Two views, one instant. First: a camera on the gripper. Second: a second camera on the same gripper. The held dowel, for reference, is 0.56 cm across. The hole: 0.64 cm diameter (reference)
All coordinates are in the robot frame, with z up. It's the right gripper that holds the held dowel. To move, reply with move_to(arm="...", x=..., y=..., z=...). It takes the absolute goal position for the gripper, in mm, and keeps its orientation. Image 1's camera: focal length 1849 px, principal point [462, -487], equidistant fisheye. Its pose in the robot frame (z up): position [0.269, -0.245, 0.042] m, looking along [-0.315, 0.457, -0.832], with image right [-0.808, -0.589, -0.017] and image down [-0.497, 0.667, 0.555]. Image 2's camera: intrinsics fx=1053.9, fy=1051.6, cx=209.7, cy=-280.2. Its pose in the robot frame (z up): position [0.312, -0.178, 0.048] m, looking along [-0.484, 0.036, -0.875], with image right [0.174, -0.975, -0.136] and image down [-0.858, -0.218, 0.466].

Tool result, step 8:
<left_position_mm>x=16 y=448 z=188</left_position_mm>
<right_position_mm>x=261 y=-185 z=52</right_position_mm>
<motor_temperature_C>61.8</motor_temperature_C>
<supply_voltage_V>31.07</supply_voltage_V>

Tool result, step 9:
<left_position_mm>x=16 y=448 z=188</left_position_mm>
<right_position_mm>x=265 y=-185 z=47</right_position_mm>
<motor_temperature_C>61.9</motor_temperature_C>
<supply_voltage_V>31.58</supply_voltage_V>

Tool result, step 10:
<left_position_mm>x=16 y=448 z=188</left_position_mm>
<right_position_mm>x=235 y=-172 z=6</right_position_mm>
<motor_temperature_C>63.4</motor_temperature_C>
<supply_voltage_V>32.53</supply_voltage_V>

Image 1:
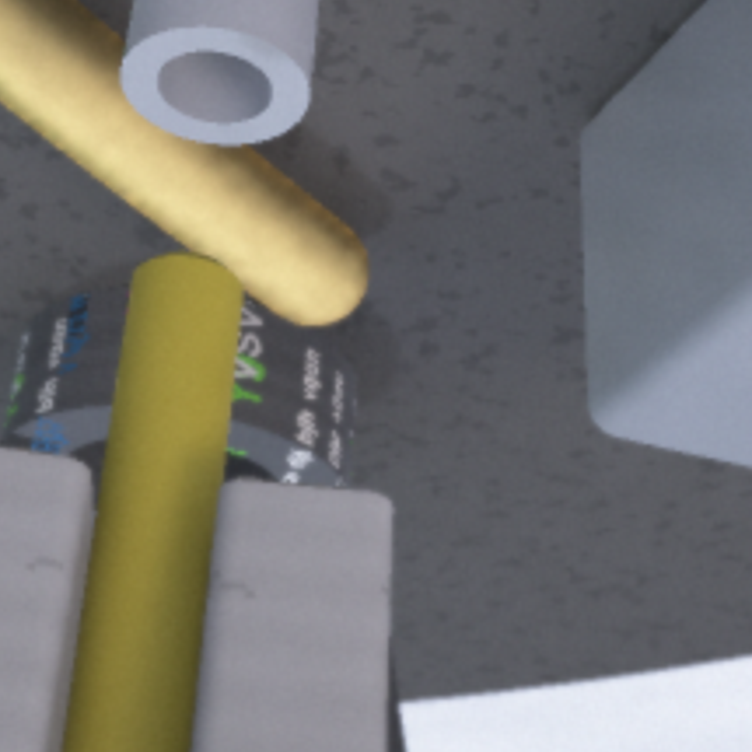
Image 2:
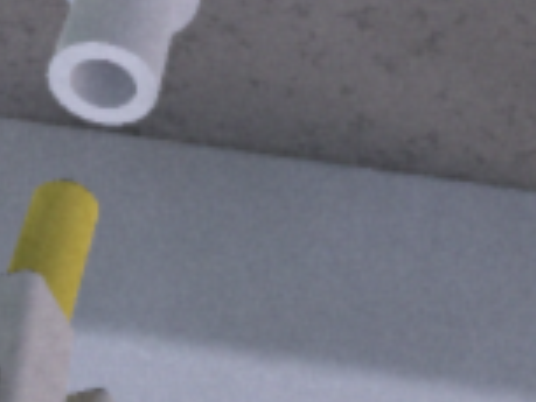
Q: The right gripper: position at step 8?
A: x=261 y=-185 z=52
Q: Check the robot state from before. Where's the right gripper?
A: x=235 y=-172 z=6
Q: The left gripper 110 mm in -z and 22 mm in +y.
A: move_to(arm="left", x=16, y=470, z=78)
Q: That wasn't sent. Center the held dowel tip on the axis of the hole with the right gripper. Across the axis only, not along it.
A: move_to(arm="right", x=235, y=-172, z=6)
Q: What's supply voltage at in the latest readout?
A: 32.53 V
